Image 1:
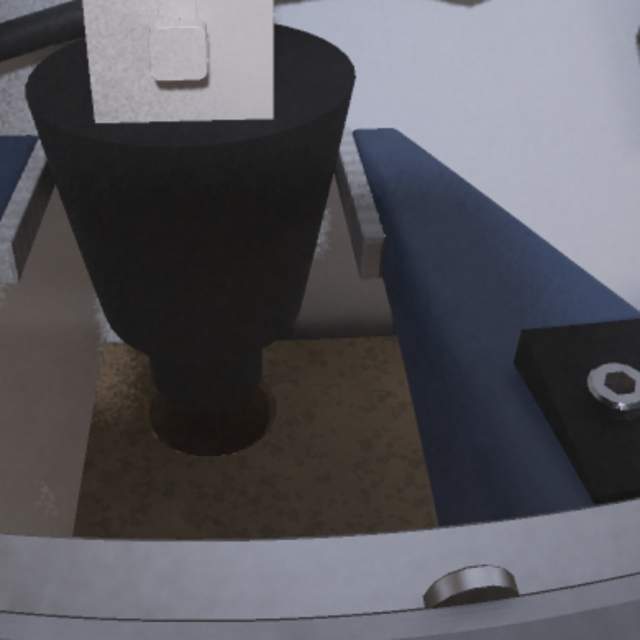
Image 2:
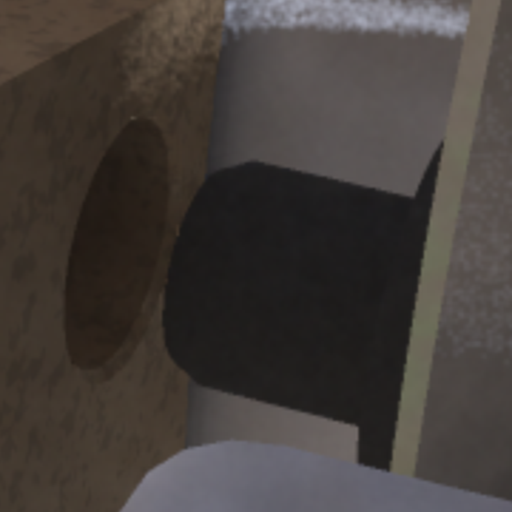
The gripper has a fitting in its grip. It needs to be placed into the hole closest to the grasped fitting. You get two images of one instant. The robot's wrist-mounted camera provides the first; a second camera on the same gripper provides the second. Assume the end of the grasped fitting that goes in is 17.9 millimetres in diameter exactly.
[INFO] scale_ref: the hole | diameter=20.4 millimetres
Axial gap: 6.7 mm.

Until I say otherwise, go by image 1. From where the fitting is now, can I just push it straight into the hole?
Yes. It's lined up and straight, so slide it straight in.
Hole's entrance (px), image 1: x=209, y=407
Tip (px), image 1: x=208, y=379
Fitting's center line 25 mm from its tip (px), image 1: x=199, y=254
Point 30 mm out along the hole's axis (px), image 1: x=201, y=263
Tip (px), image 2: x=202, y=266
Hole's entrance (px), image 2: x=127, y=247
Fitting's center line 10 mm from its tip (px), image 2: x=320, y=296
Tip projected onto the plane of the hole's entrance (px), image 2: x=126, y=247
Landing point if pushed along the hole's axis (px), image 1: x=209, y=407
